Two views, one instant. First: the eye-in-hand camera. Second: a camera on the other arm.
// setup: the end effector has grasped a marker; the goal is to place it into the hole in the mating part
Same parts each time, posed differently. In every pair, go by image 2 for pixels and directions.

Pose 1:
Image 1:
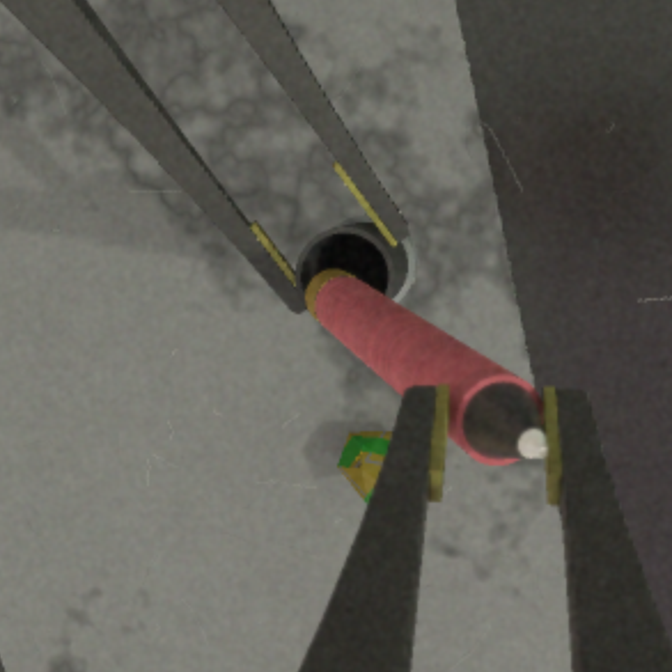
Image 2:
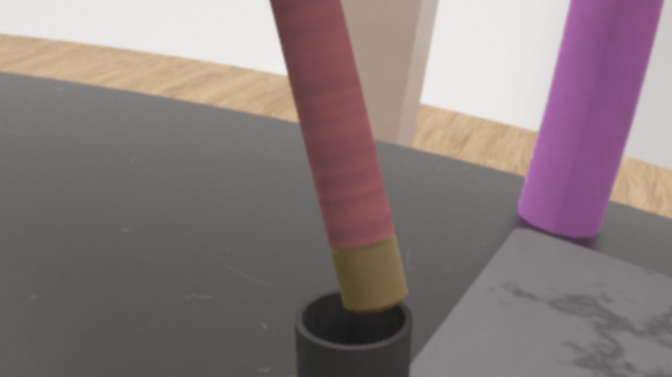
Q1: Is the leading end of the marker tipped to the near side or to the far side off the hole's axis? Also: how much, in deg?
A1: near side, 13.8°

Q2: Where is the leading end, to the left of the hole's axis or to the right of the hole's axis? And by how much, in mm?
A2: right, 4.2 mm

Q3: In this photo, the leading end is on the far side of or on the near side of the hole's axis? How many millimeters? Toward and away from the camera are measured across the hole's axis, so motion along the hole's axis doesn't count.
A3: far side, 1.9 mm

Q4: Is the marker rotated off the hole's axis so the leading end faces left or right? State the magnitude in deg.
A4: right, 13.3°
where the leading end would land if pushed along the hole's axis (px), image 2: (376,311)

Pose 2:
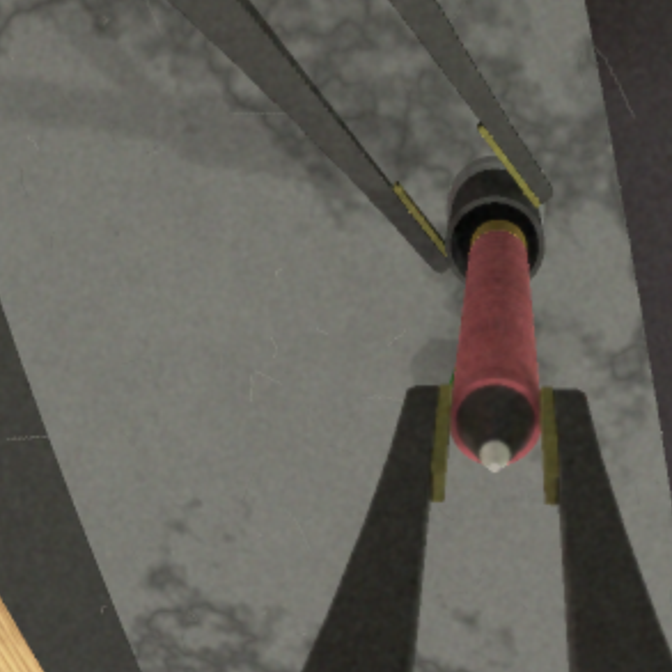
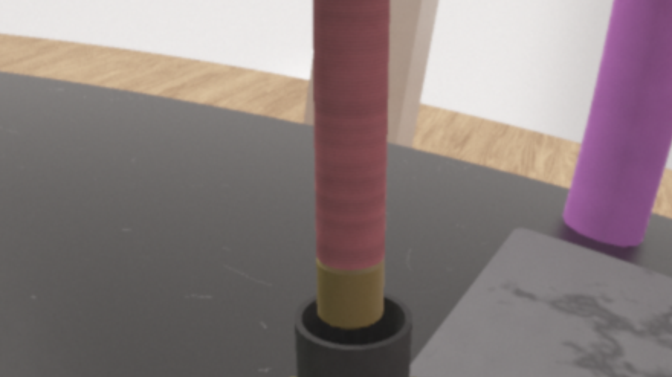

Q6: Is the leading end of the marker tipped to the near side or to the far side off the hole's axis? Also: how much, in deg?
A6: far side, 0.1°

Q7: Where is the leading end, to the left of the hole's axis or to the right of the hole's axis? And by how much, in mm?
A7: left, 0.6 mm

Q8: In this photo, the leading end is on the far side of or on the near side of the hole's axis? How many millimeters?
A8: far side, 0.4 mm

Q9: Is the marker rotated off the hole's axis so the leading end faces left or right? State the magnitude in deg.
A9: left, 0.1°
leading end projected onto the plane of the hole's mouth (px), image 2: (350,315)

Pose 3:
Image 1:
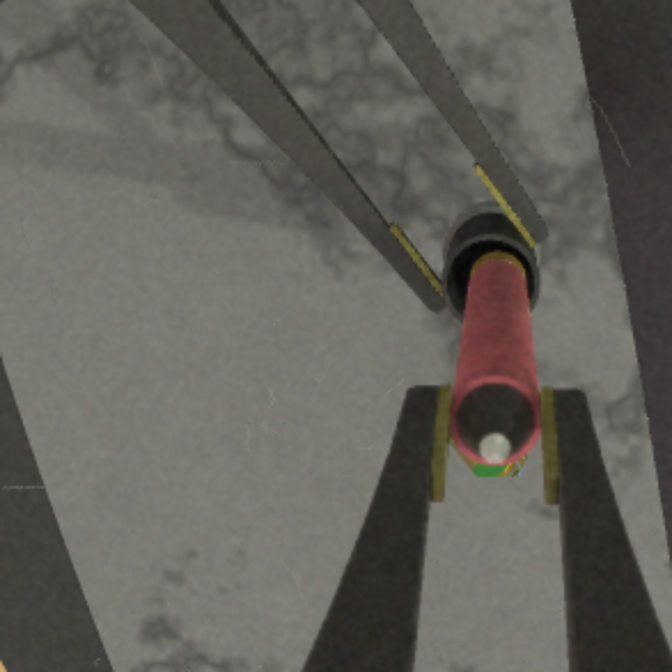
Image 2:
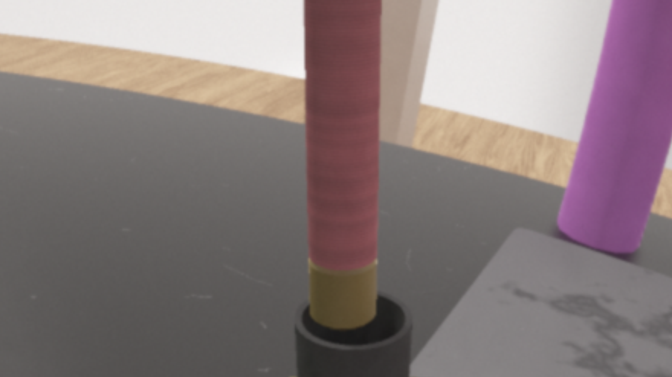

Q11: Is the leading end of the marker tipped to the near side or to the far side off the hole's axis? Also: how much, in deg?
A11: far side, 0.1°

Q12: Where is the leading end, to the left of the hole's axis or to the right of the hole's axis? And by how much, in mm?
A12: left, 1.9 mm

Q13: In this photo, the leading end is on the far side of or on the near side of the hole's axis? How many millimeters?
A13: near side, 0.1 mm

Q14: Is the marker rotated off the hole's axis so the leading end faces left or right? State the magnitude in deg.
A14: left, 0.1°
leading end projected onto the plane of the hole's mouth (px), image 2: (342,317)

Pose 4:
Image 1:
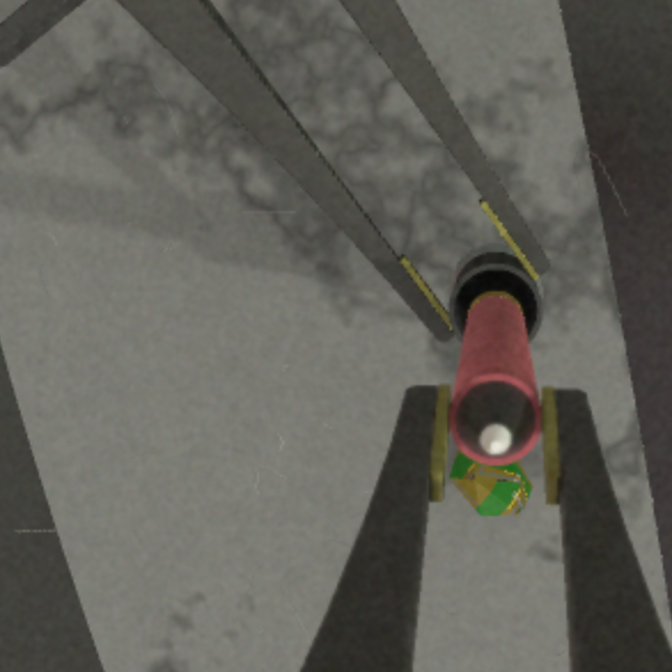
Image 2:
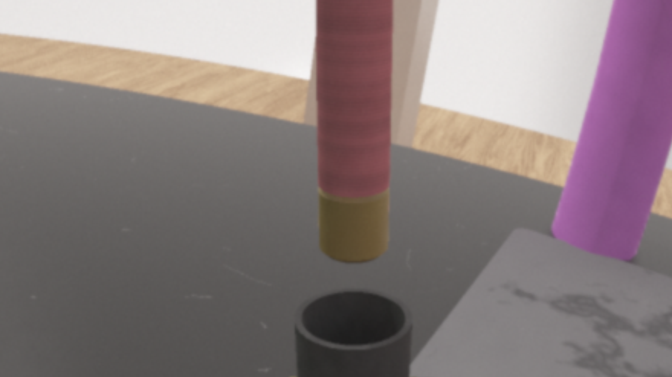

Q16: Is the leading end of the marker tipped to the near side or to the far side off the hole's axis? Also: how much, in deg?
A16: 0.0°

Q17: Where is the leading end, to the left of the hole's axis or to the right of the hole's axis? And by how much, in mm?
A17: 0.0 mm

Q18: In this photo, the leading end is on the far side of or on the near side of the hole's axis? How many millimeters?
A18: 0.0 mm

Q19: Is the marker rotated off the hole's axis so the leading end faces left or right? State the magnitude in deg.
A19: 0.0°
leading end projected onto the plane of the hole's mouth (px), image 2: (353,317)
